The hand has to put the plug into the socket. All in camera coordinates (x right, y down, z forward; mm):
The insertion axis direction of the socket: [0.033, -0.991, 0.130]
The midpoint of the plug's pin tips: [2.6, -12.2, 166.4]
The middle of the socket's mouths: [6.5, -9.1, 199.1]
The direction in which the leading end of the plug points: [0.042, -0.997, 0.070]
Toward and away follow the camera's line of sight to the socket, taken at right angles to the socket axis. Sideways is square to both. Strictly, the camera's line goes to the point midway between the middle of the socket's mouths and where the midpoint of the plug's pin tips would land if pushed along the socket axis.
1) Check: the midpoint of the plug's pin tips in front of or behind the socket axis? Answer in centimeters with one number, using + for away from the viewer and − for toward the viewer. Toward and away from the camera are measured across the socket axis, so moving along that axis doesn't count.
-3.3
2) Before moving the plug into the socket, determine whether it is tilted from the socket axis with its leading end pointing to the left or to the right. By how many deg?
1 deg right
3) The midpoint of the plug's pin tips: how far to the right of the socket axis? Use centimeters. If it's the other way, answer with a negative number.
-0.3
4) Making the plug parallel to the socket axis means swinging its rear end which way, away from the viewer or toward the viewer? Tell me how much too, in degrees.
3 deg toward
